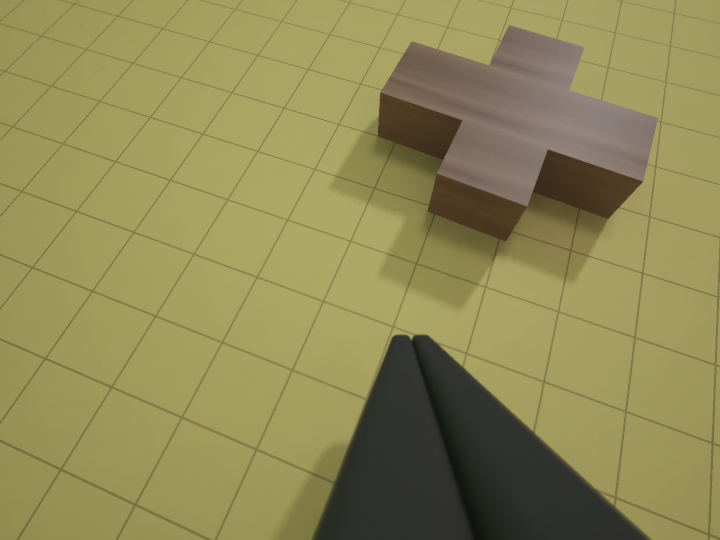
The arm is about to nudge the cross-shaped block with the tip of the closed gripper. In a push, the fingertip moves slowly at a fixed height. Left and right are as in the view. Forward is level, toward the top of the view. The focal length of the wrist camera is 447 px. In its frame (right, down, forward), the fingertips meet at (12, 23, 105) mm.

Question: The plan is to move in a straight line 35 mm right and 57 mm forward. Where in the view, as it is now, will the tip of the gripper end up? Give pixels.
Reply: (519, 171)

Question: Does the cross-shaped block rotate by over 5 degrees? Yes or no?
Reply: Yes
